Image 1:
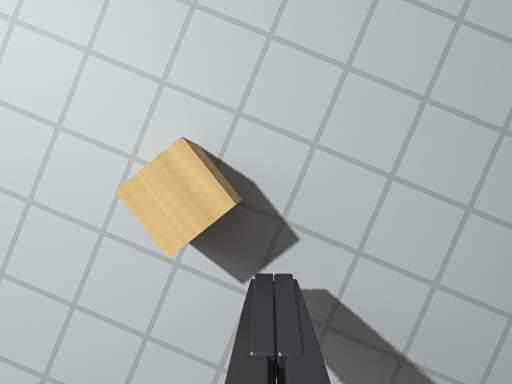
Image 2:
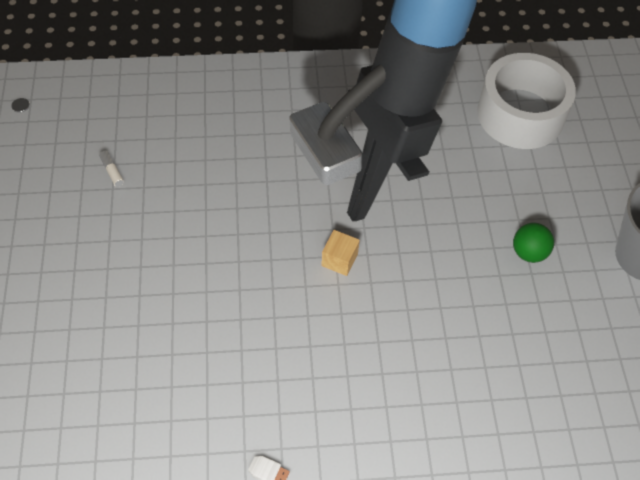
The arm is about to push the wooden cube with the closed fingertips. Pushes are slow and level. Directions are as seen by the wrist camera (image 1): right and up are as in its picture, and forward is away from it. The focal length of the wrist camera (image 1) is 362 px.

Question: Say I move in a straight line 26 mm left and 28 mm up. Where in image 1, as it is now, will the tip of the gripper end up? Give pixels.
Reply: [198, 211]

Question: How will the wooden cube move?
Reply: It slides along with almost no turn.
